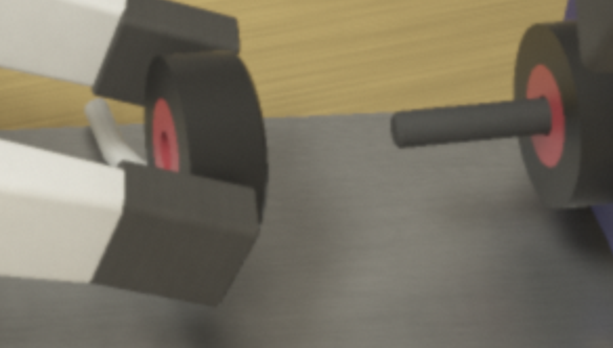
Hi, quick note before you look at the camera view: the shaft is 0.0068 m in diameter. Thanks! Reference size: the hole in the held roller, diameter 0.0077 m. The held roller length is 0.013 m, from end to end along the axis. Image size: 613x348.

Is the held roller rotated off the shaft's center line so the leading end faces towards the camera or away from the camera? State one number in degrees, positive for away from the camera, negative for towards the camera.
11
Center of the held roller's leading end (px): (239, 144)
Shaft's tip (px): (393, 130)
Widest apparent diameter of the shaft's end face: 29 px
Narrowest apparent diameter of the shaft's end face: 6 px
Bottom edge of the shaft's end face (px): (395, 144)
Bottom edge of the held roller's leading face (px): (249, 240)
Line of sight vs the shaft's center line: 77°
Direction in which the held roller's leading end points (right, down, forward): [0.95, -0.08, 0.29]
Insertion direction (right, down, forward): [0.99, -0.09, 0.11]
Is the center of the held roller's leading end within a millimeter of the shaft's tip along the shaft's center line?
No
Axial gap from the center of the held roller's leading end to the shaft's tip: 27.9 mm
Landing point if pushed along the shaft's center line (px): (393, 129)
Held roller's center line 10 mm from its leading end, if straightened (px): (183, 150)
